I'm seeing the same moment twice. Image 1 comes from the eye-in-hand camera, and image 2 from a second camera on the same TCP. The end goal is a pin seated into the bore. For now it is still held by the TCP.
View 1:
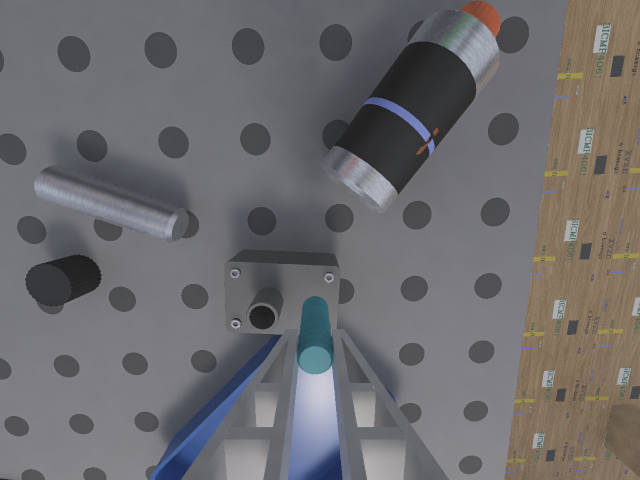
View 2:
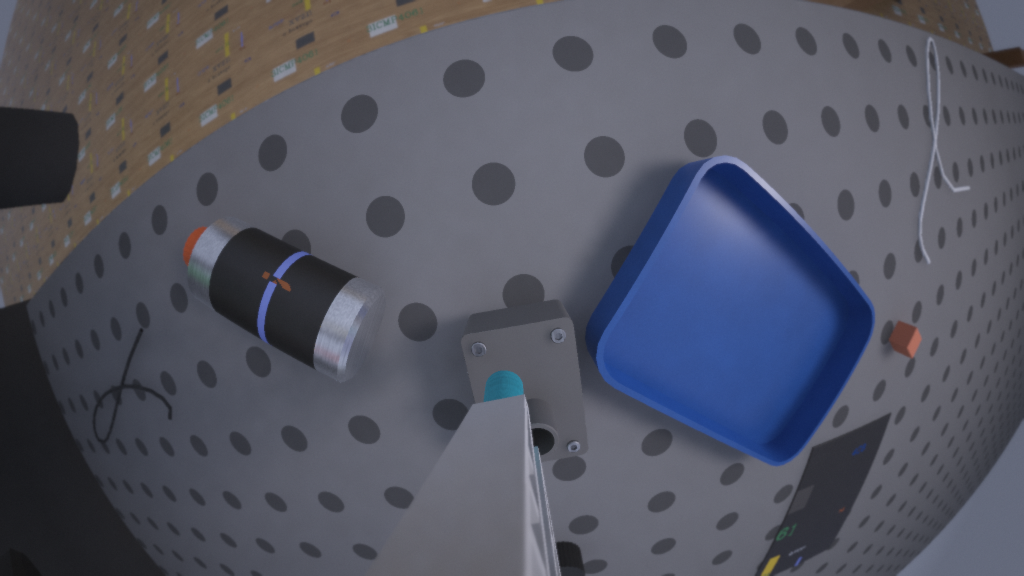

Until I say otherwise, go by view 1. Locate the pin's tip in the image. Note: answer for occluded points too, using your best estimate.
(315, 307)
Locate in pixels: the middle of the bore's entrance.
(262, 317)
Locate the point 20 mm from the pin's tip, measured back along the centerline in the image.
(315, 334)
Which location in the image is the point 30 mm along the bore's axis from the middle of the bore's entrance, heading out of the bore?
(241, 365)
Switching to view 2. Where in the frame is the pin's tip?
(504, 385)
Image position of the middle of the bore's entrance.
(537, 442)
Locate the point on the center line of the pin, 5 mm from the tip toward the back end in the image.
(504, 394)
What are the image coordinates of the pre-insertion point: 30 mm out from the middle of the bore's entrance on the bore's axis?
(545, 509)
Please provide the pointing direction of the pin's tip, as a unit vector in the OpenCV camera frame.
[0.00, -0.19, 0.98]
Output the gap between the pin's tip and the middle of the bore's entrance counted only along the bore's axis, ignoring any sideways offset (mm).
1.1
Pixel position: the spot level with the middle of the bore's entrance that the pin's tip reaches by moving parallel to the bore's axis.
(504, 384)
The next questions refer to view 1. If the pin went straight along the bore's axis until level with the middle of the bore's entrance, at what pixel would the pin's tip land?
(315, 306)
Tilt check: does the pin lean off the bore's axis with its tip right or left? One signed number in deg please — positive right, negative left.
0.0
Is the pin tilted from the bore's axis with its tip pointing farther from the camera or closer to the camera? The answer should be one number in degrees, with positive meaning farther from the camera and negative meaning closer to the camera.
0.0
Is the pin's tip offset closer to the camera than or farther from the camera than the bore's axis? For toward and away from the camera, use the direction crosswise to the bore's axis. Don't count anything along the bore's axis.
closer
